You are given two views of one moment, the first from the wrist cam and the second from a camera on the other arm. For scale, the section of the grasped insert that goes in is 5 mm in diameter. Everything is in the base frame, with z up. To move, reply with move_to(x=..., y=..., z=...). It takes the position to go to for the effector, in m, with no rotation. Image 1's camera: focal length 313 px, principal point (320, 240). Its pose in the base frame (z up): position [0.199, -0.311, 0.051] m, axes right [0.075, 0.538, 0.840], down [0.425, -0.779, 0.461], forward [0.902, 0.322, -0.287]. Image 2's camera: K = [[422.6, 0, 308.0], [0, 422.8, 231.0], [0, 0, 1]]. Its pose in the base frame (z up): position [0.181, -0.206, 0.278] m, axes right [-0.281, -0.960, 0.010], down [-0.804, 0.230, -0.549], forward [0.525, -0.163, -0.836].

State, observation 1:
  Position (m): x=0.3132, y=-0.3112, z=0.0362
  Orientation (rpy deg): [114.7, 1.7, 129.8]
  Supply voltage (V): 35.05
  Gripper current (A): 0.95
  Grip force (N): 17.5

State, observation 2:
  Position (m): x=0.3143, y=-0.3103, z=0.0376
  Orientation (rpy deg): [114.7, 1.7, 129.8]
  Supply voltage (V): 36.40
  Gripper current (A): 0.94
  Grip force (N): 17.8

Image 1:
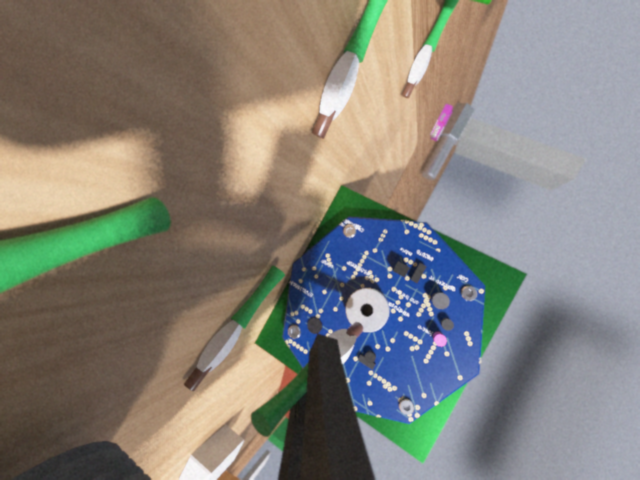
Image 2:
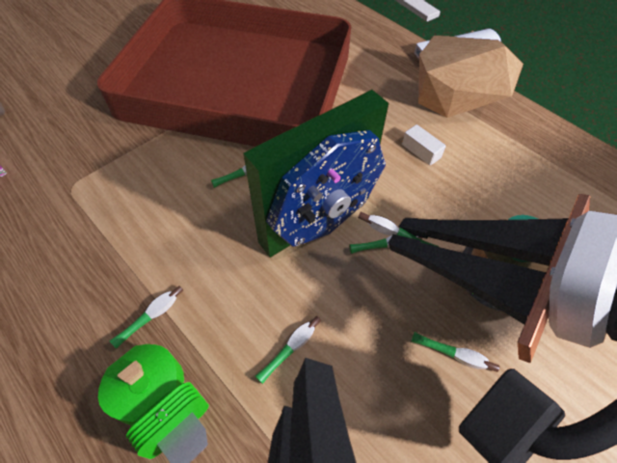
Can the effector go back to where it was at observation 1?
move_to(x=0.3132, y=-0.3112, z=0.0362)
